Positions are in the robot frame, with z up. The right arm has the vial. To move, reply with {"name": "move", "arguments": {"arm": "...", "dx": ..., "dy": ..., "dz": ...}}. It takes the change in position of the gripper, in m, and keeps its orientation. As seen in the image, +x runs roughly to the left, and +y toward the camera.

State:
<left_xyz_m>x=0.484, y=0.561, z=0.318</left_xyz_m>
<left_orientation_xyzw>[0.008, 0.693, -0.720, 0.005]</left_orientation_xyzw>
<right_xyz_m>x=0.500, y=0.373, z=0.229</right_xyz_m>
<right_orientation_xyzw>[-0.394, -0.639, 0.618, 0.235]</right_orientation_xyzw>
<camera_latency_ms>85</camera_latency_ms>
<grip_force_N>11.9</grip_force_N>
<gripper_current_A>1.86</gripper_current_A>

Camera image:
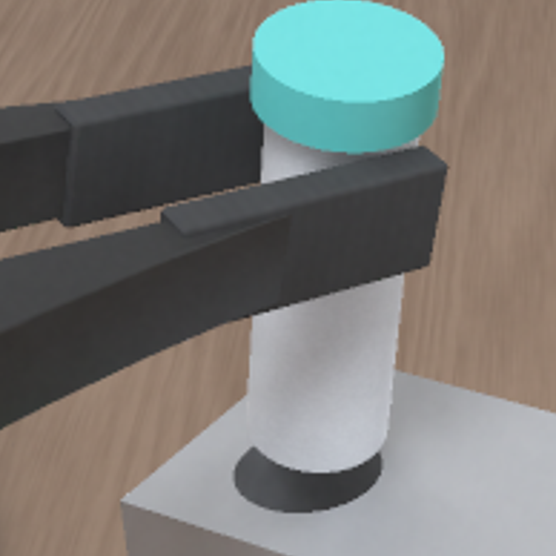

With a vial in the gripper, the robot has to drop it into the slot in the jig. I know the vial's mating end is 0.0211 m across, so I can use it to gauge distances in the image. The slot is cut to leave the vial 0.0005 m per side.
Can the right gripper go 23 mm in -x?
{"name": "move", "arguments": {"arm": "right", "dx": -0.023, "dy": 0.000, "dz": 0.000}}
